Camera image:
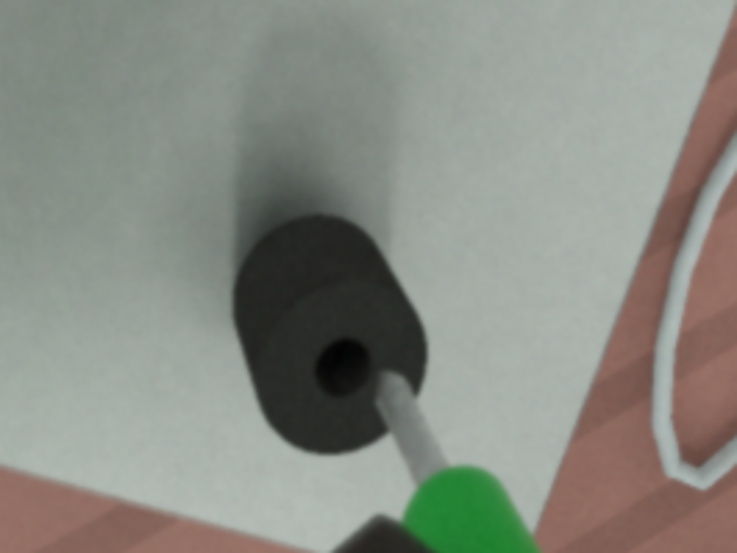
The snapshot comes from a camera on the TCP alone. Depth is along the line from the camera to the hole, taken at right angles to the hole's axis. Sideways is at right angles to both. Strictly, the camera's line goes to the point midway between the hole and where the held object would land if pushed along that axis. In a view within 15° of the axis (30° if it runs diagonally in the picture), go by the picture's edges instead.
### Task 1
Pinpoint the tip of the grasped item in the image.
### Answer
(381,371)

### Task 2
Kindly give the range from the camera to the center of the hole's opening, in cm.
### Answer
15.2 cm

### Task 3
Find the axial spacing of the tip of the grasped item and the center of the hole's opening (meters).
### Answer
0.0096 m

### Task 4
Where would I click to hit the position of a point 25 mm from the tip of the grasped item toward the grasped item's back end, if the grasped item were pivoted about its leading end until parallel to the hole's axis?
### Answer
(460,532)

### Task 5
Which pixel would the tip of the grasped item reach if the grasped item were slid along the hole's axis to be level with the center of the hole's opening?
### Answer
(358,324)

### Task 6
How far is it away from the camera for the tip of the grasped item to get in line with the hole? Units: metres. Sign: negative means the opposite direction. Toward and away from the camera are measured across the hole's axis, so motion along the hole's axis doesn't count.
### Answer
0.0026

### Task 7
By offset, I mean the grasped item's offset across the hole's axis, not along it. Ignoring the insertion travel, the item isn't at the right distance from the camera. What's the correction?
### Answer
Move it farther from the camera.
